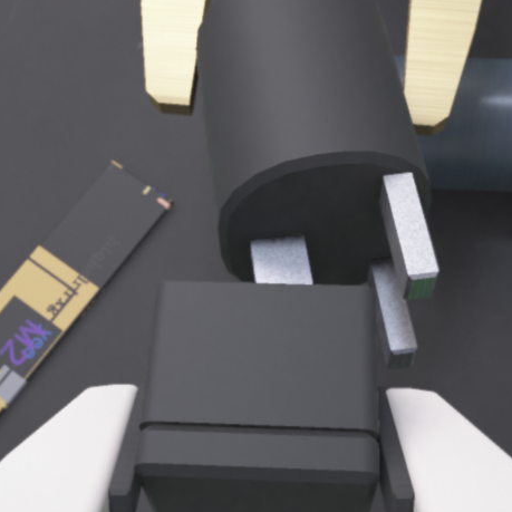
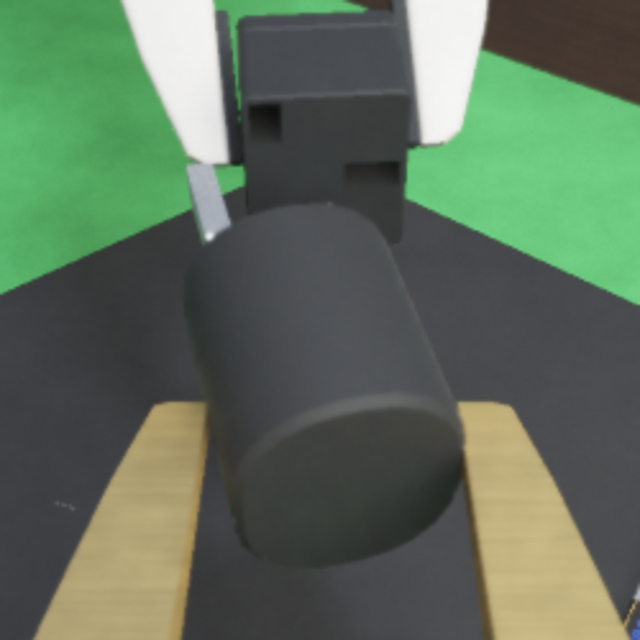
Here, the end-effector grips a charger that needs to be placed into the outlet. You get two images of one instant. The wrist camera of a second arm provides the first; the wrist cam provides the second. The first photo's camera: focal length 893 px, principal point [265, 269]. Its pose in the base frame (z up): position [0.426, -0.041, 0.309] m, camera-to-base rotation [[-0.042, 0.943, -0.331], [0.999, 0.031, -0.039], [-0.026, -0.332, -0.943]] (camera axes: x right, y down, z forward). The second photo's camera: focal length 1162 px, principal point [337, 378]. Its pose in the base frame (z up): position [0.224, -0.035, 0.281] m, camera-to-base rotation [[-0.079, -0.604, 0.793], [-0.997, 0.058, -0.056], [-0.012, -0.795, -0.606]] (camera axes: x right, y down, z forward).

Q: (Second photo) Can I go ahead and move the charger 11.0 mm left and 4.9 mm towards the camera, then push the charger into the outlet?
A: Not yet. That move goes the wrong way. Tilt the charger's tail end 10° left, pivoting on its tip. Shift the charger 11.0 mm right and 4.9 mm towards the camera. Then push it straight in.

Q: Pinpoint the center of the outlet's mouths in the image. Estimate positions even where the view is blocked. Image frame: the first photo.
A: [267, 341]

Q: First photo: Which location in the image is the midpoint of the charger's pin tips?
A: [345, 335]

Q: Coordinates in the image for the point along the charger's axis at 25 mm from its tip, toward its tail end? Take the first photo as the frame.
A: [317, 194]

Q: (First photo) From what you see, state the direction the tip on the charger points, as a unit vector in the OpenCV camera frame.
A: [0.13, 0.84, -0.52]

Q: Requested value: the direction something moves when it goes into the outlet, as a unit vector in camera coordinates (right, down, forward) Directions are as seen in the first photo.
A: [-0.05, 0.86, -0.51]

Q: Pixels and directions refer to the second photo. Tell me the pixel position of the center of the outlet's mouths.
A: [326, 176]

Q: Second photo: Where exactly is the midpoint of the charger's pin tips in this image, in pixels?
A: [262, 221]

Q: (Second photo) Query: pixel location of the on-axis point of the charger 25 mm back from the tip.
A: [298, 328]

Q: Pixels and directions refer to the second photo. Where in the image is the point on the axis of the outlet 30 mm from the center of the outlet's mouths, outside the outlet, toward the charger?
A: [341, 307]

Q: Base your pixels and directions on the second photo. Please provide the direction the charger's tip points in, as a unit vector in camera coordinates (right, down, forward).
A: [-0.26, -0.73, 0.63]

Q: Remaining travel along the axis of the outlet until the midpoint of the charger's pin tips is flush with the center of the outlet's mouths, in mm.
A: 3.9 mm

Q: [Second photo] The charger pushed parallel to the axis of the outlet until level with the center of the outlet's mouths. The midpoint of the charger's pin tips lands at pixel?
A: [261, 205]

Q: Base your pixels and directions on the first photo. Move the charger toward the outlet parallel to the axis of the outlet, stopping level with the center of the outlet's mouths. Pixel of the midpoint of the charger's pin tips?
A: [345, 360]

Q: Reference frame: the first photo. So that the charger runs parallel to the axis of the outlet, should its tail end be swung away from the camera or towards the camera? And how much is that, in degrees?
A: 0°

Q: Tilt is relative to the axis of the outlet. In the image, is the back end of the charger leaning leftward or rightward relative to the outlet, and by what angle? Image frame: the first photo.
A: Leftward, 10°

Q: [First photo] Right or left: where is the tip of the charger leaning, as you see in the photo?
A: right
